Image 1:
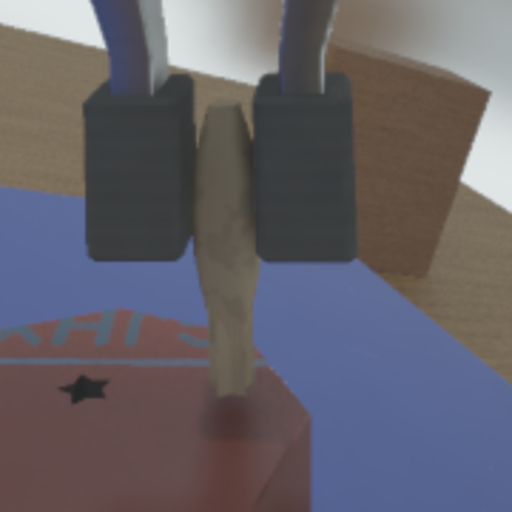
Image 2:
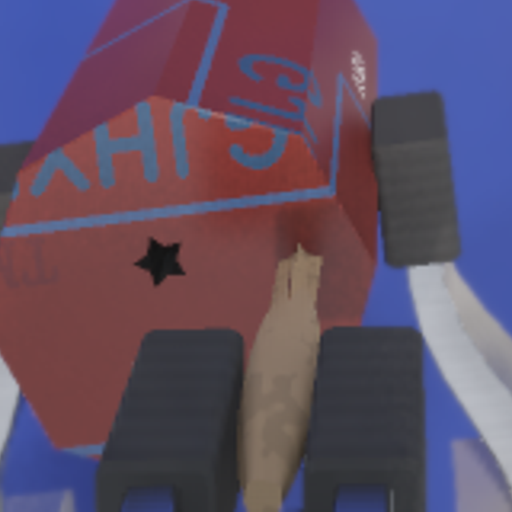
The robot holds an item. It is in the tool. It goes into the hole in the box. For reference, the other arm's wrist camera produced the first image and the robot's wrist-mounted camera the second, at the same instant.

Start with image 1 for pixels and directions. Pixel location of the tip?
(232, 386)
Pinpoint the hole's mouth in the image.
(85, 388)
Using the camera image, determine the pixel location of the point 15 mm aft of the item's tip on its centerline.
(227, 228)
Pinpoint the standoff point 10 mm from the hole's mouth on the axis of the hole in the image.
(86, 286)
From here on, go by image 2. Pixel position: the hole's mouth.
(161, 261)
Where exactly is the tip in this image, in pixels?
(301, 265)
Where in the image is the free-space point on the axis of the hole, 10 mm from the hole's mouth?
(139, 333)
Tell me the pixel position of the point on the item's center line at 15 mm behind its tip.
(282, 377)
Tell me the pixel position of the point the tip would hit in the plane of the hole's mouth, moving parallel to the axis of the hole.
(302, 257)
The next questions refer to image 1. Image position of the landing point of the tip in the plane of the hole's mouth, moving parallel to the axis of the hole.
(232, 398)
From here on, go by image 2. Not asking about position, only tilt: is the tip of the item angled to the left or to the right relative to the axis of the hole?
Right
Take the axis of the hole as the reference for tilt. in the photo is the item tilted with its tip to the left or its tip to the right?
right
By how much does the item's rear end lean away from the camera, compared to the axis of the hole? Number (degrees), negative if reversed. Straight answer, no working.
-1
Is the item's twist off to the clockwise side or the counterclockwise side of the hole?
clockwise
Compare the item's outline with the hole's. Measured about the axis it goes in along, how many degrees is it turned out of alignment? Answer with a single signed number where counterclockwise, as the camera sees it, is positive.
-17 degrees
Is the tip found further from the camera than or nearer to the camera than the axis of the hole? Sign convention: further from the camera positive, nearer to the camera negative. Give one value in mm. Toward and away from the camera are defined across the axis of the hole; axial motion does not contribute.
-3.2
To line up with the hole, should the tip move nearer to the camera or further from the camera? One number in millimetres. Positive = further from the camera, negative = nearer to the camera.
3.2
